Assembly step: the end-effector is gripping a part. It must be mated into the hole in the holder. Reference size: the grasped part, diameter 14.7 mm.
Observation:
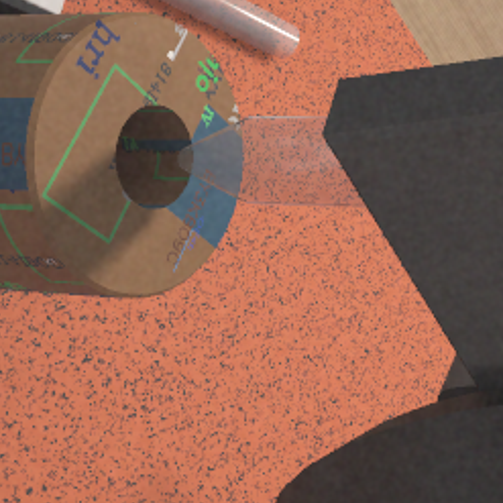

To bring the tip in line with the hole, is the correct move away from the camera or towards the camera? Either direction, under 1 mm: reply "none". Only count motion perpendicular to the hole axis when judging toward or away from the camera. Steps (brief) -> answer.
Tip at [185, 158], hole at [156, 156]
Gap along the axis ≈ 3.7 mm
Pushed straight in, it lands at [167, 158]
Its miss has a component of 11.2 px away from the camera
Scale that way ≈ 4.3 px/mm
Offset = 11.2 / 4.3 = 2.6 mm
=> towards

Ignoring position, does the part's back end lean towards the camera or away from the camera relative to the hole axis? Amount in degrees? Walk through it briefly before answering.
If it were straight, the part would be seen about 50° from end-on
It's seen about 50° from end-on
Its back end leans 50 - 50 = 0°
=> 0°
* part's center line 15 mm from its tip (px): [262, 160]
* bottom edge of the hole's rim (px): [155, 209]
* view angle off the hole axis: 49°
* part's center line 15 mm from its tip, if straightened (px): [262, 160]
